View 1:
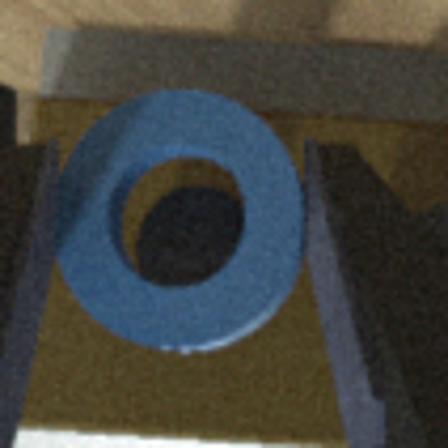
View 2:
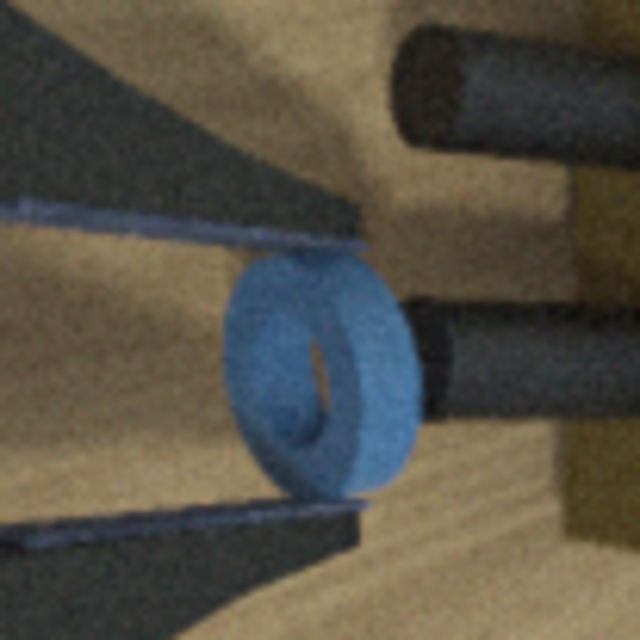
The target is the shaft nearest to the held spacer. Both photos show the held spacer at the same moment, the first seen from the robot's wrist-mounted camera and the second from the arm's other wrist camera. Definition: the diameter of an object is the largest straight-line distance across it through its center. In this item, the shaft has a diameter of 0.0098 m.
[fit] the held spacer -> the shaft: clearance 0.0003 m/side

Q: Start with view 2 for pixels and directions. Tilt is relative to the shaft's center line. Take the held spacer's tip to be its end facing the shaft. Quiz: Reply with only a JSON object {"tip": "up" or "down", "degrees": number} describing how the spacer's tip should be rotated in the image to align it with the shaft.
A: {"tip": "down", "degrees": 10}
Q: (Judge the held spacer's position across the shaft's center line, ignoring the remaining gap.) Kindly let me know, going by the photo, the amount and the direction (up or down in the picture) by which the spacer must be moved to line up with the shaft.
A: Up, 1 mm
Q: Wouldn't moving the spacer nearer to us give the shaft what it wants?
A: Yes
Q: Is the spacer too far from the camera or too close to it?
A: Too far from the camera, by 1 mm.
